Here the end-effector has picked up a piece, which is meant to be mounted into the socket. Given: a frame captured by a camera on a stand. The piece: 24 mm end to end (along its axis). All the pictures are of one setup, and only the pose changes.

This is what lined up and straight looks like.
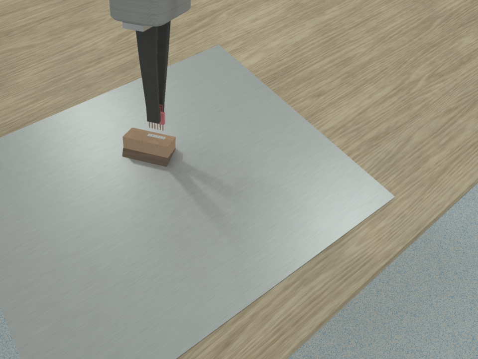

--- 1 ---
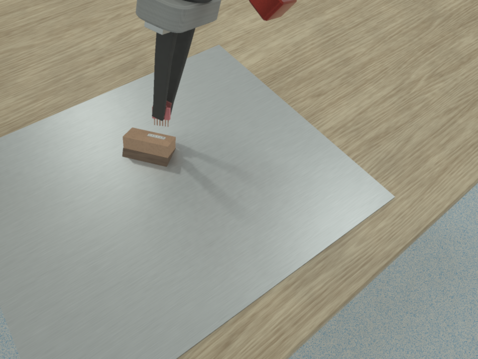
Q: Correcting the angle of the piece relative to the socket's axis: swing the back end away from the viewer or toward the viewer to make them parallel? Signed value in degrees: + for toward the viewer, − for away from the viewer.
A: 11
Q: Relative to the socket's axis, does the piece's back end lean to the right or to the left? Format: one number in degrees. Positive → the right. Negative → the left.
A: 1
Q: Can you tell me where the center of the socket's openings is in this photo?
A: (156, 136)
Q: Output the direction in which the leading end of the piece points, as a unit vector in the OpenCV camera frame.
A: [-0.08, 0.91, 0.42]
